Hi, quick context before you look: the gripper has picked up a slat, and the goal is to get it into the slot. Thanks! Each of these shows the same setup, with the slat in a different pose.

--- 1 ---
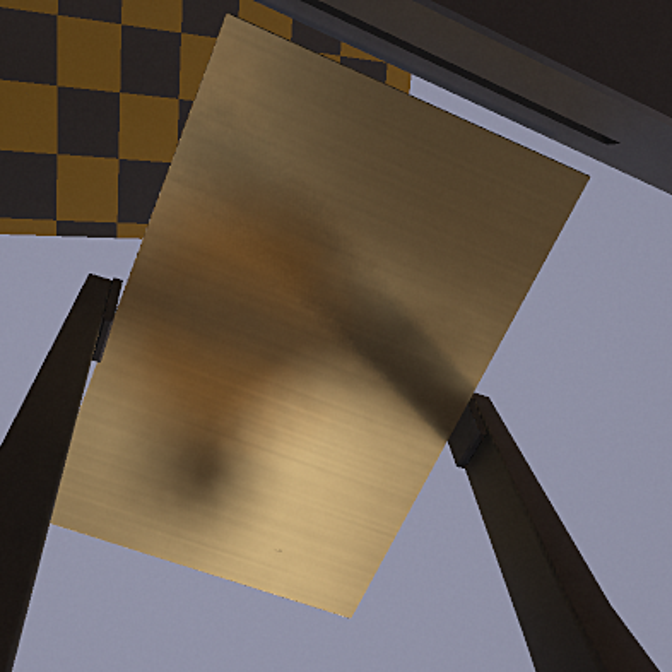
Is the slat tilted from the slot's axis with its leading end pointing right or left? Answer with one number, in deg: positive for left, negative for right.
-3
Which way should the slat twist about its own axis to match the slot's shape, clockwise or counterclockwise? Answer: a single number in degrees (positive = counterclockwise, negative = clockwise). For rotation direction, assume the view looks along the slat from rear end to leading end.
-2
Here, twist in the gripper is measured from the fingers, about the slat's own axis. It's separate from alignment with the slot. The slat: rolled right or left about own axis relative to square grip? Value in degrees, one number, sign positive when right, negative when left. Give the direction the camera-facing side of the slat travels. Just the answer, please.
-1
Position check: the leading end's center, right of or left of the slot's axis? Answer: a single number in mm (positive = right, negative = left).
-0.4
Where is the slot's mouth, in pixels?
(433, 58)
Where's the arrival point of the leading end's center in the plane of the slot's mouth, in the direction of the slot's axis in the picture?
(424, 74)

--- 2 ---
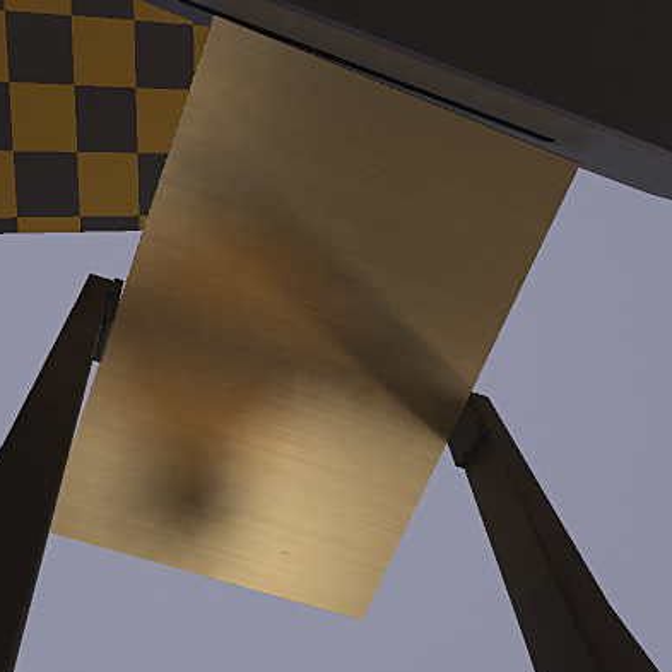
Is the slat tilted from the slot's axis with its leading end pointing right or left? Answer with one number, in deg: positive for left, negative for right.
-3
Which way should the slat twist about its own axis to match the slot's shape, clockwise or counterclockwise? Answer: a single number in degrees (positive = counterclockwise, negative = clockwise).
0
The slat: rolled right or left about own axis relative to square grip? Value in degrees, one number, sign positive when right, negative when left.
0
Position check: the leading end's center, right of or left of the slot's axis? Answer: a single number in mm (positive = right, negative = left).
5.4
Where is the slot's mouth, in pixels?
(374, 73)
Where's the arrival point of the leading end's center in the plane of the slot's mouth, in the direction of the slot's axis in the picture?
(405, 85)

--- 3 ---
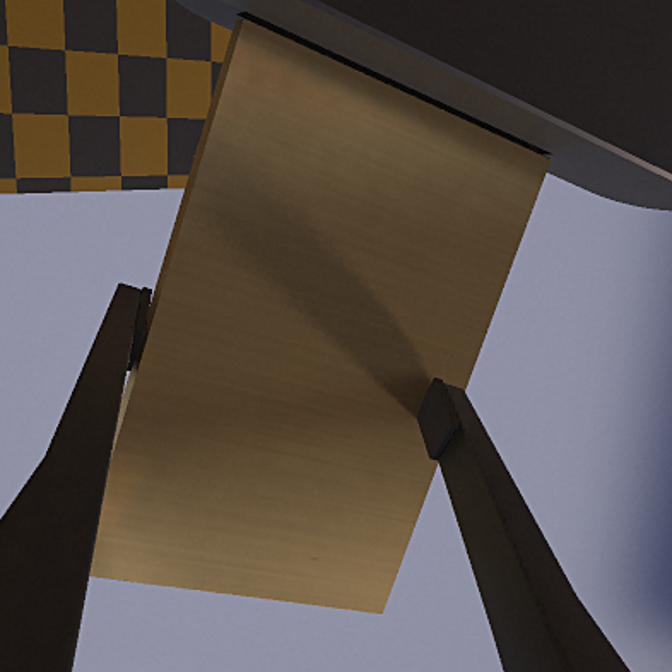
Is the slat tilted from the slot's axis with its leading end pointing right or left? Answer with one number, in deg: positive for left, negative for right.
0
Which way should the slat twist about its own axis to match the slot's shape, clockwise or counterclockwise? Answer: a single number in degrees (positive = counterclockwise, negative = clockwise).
0
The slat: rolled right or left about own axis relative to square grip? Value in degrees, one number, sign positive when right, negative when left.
15
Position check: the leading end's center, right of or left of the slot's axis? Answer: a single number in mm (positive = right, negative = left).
0.0
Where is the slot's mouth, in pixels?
(408, 90)
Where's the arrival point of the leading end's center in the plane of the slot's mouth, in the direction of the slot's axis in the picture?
(408, 90)

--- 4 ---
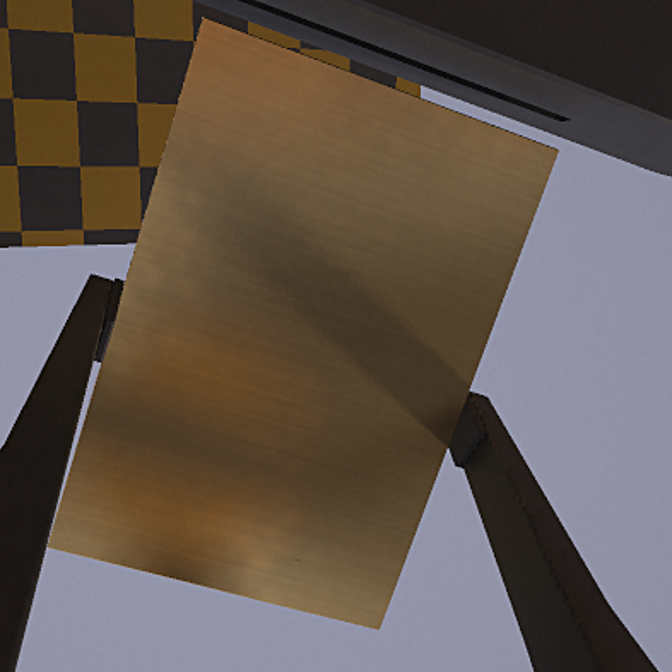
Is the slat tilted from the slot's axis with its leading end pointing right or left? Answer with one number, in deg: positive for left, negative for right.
0
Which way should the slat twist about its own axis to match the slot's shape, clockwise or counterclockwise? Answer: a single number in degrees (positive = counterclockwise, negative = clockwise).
0
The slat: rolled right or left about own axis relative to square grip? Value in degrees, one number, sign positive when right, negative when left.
0
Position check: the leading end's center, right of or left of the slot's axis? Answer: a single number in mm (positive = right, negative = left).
0.0
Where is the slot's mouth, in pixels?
(396, 56)
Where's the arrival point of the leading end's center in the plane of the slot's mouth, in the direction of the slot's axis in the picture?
(395, 56)

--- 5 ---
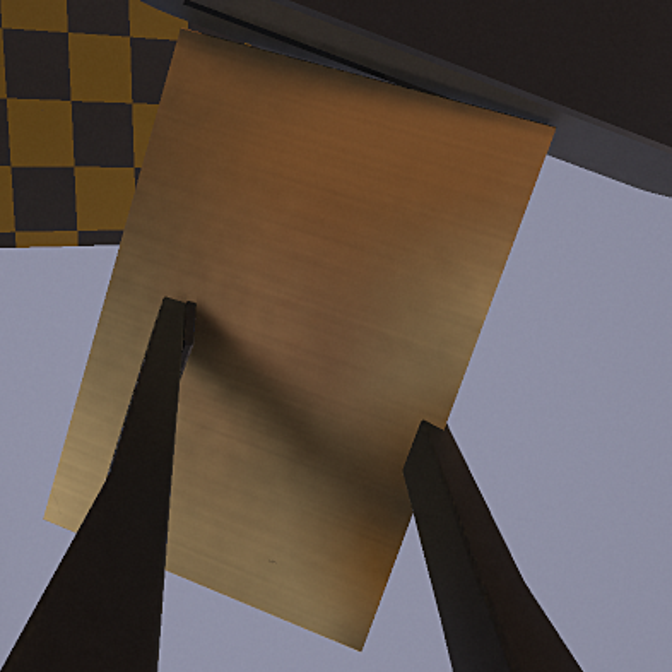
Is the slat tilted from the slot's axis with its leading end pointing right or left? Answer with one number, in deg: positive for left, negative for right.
0
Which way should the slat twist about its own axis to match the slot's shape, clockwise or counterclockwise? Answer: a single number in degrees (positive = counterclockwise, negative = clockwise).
-23
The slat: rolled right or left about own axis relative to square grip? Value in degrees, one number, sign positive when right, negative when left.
-23
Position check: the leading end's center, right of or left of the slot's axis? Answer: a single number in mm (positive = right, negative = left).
-1.9
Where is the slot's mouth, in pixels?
(373, 72)
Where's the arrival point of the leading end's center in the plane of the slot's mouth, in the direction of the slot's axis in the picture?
(362, 72)

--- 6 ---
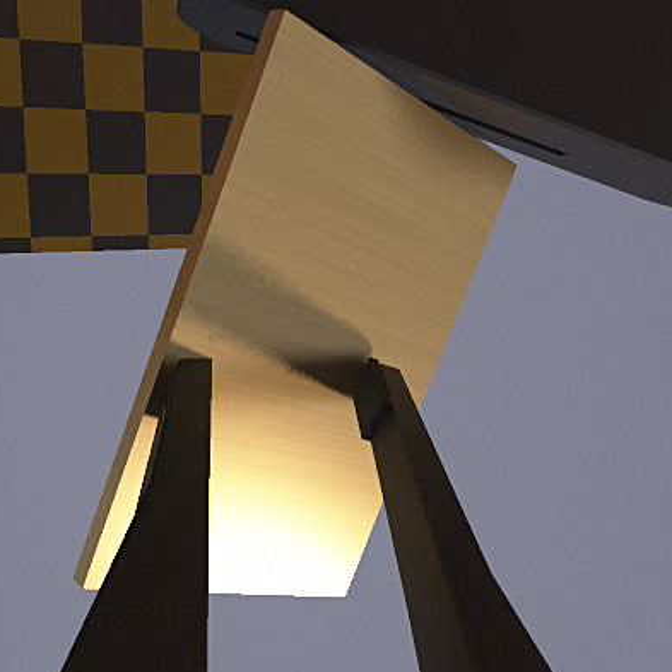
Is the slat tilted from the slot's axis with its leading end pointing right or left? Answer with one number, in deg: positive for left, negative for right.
-2
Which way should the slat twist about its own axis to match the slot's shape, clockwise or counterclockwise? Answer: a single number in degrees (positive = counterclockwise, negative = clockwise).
31
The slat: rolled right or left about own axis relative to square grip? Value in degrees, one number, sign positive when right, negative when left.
31
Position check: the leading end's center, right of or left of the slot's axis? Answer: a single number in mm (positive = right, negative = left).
0.8
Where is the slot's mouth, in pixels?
(406, 96)
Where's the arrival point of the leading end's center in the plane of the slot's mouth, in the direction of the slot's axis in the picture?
(414, 85)

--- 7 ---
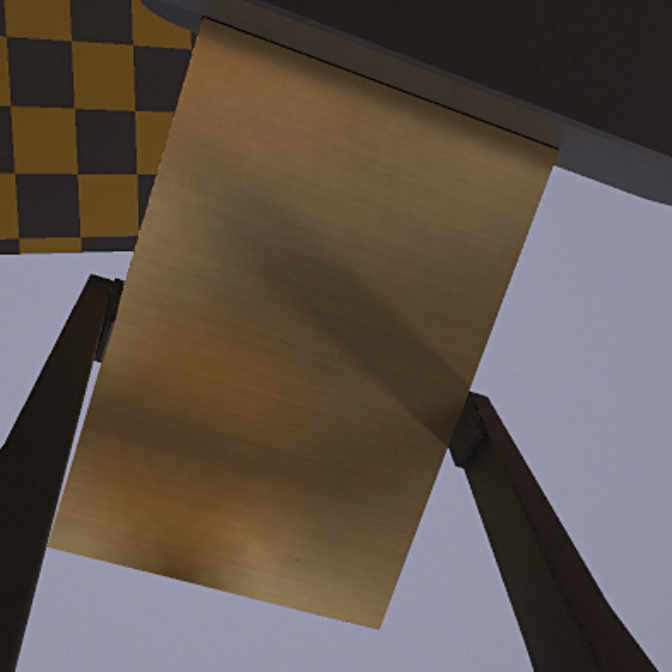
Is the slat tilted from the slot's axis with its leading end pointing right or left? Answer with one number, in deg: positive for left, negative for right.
0
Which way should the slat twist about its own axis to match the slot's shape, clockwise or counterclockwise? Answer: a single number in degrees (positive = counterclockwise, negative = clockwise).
0
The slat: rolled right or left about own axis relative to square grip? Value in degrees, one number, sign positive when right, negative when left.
0
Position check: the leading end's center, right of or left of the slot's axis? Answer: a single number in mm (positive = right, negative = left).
0.0
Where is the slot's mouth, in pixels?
(386, 86)
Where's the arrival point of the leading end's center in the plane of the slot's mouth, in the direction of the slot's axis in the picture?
(386, 86)

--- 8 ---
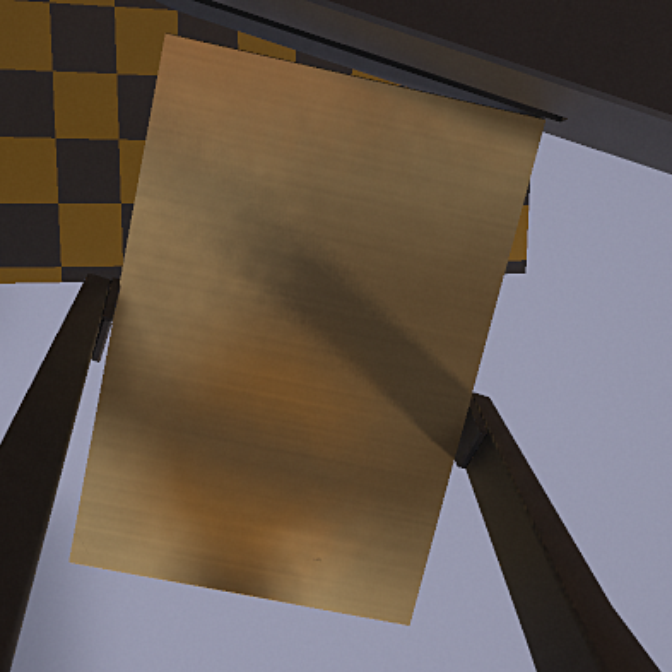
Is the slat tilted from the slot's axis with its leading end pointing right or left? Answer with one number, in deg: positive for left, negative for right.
6
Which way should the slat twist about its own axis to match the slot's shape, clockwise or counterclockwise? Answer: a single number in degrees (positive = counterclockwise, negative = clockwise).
3
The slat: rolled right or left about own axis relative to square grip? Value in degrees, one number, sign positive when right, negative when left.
-6
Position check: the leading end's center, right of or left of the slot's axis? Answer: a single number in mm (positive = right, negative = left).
-2.3
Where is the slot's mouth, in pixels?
(377, 58)
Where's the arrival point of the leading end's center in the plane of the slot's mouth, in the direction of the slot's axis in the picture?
(363, 56)
